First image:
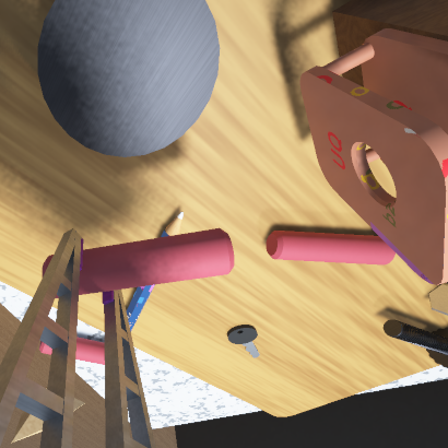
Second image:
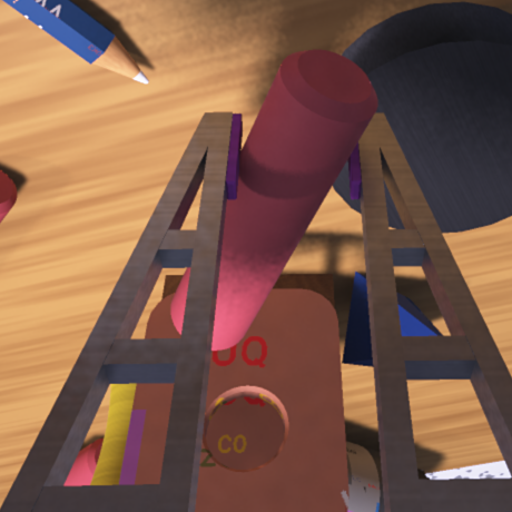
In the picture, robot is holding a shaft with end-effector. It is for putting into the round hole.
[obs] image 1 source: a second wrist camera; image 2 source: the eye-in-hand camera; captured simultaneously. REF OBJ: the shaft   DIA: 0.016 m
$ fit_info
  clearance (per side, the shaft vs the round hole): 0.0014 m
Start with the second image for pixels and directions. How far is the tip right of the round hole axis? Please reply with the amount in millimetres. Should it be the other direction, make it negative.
-6.6

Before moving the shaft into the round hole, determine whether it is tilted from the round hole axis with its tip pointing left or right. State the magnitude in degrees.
19.5° left
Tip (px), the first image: (229, 250)
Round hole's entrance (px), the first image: (372, 174)
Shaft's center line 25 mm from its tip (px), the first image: (156, 261)
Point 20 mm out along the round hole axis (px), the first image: (298, 205)
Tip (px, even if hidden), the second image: (207, 318)
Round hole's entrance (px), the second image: (245, 426)
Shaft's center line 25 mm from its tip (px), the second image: (248, 240)
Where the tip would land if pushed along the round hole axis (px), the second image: (217, 429)
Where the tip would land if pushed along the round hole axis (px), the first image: (375, 192)

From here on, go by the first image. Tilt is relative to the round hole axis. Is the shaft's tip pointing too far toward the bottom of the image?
Yes
